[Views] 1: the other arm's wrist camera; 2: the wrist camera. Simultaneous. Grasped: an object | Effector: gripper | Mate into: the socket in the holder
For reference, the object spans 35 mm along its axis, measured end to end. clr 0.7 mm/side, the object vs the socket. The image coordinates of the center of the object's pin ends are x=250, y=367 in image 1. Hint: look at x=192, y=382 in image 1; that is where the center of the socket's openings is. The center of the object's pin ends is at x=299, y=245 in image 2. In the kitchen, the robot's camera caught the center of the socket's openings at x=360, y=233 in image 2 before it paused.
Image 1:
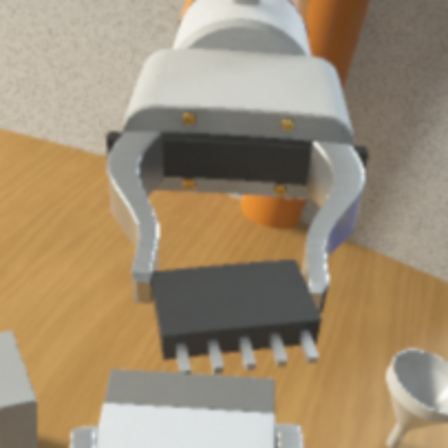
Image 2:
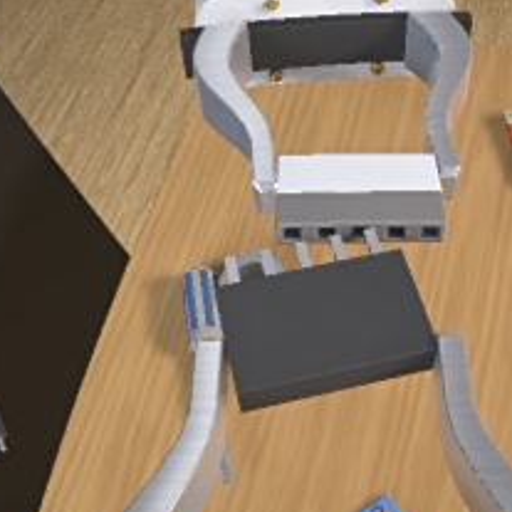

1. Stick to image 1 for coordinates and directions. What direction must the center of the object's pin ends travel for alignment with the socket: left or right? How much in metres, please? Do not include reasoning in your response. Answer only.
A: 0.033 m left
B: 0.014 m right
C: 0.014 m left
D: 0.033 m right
C

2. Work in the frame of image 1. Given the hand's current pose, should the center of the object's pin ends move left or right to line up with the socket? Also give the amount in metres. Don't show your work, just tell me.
0.014 m left

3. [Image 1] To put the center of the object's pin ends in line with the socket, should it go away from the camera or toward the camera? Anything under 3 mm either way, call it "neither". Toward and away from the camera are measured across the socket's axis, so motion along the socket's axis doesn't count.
neither

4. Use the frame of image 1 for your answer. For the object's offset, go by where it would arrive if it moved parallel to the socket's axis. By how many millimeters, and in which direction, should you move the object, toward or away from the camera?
1 mm away from the camera

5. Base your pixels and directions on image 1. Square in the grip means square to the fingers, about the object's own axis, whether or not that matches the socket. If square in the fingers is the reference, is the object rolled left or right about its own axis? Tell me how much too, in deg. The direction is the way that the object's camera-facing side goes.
0°

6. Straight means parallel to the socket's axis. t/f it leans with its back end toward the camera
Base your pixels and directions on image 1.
false

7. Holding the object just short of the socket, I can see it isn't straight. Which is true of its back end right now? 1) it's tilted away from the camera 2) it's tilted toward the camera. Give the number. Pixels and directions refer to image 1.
1
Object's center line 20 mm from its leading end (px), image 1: x=234, y=312
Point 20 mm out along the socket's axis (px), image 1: x=198, y=322
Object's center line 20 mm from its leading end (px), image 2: x=321, y=317
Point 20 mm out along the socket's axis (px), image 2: x=364, y=302
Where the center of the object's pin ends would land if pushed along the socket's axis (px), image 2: x=300, y=230
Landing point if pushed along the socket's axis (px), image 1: x=250, y=382

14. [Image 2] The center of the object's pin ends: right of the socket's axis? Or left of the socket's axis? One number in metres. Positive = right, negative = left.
-0.014

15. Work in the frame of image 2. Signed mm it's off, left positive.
14 mm
